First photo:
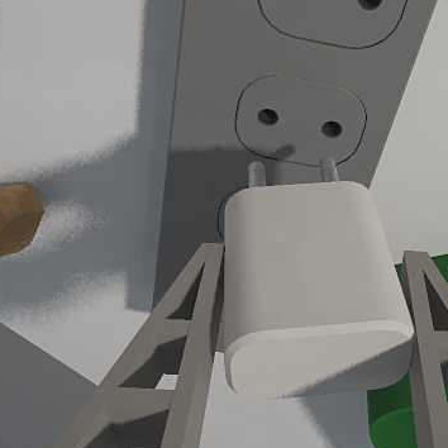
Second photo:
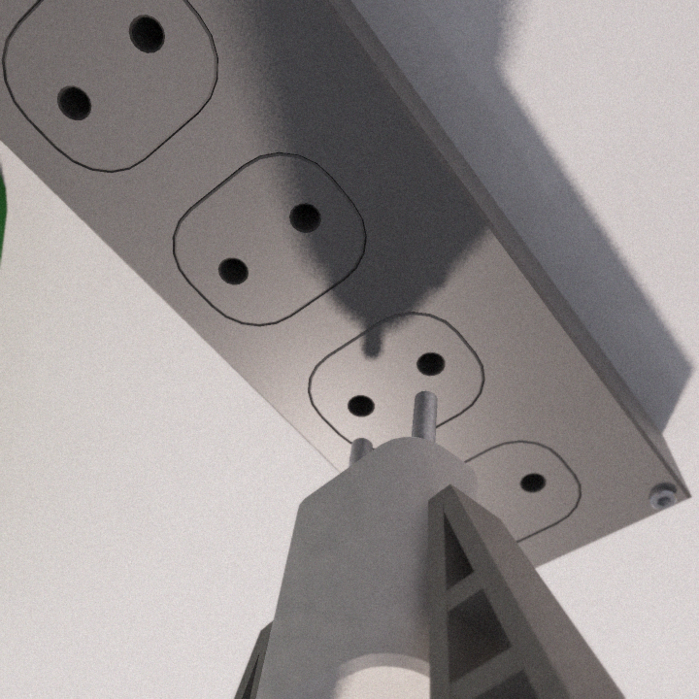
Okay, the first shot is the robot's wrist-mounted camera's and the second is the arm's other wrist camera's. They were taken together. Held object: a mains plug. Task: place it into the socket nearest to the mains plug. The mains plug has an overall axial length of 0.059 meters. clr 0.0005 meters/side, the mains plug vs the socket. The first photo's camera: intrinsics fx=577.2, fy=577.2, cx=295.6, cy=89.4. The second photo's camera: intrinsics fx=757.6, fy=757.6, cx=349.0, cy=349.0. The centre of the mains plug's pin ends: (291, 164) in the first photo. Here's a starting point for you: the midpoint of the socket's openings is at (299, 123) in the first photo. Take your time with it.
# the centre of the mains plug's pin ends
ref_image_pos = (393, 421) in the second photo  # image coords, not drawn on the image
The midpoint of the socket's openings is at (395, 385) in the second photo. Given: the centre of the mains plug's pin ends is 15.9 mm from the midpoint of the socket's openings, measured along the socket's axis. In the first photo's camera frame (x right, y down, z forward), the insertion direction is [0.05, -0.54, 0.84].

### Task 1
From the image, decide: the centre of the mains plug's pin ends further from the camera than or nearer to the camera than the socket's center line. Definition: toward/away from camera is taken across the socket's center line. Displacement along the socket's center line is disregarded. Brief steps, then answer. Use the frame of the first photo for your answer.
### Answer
The first photo: tip at (291, 164), socket at (299, 123)
The second photo: tip at (393, 421), socket at (395, 385)
Let g be the gap along the axis, d the offset away from the first photo's camera, and s the offset to the right in the first photo
s ≈ -1.5 mm
In the first photo it looks 11.1 mm out along the axis: 0.59 g + 0.81 d + 0.01 s = 11.1
In the second photo it looks 7.1 mm out along the axis: 0.58 g - 0.59 d + 0.57 s = 7.1
Solving: g = 15.9 mm, d = 2.1 mm
Answer: further
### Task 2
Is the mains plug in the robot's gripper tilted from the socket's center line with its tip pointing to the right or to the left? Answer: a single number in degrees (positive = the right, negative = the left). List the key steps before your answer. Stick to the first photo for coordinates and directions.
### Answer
Tip at (291, 164)
50 mm back along its center line: (315, 323)
If it were straight, that would be at (277, 328)
The difference has a component of 37.5 px to the right
At about 5.09 px/mm, that's 37.5 / 5.09 = 7.4 mm
Its rear end leans asin(7.4 / 50) = 9° that way, so its tip points to the left
Answer: -9
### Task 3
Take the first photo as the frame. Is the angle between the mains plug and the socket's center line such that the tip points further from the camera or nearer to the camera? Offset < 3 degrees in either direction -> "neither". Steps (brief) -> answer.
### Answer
If it were straight, the mains plug would be seen about 40° from end-on
It's seen about 39° from end-on
Its rear end leans 40 - 39 = 1° nearer to the camera, so its tip points further from the camera
Answer: neither
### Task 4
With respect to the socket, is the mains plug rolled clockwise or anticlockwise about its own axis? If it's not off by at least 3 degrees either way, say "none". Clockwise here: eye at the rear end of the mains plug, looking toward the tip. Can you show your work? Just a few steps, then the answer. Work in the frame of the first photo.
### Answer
Across its tip, its midline runs from (248, 166) to (334, 161)
Matched to the socket, that would run from (248, 160) to (332, 168)
So it's rolled about 11° anticlockwise
Answer: anticlockwise
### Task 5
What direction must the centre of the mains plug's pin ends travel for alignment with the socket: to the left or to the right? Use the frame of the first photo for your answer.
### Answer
right
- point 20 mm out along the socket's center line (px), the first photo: (296, 168)
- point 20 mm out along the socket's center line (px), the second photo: (395, 444)
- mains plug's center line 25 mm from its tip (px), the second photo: (381, 522)
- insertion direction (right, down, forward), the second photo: [0.05, -0.54, 0.84]
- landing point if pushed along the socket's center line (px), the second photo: (393, 376)
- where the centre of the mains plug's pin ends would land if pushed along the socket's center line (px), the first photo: (294, 129)
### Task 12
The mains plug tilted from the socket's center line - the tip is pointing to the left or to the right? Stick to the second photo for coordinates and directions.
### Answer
right
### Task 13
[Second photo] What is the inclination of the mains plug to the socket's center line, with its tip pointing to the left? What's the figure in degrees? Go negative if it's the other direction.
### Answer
-5
